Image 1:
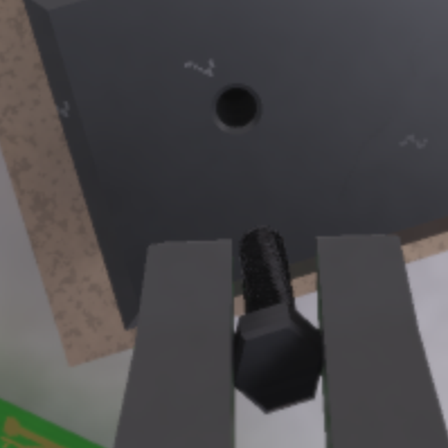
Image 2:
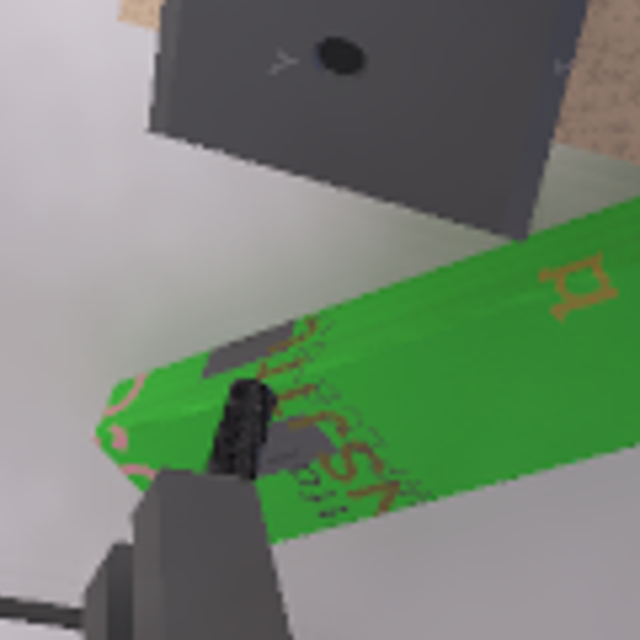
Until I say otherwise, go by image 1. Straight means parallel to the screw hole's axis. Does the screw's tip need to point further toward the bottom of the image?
Yes

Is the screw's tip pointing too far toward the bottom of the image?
No

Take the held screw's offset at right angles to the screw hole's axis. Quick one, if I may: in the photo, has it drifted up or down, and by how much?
Down, 2 mm

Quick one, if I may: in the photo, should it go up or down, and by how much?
Up, 2 mm

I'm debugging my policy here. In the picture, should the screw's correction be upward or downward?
Upward

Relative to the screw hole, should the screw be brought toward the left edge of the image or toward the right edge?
It should be brought toward the left edge.

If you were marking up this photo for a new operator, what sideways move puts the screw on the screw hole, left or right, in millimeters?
Left, 1 mm
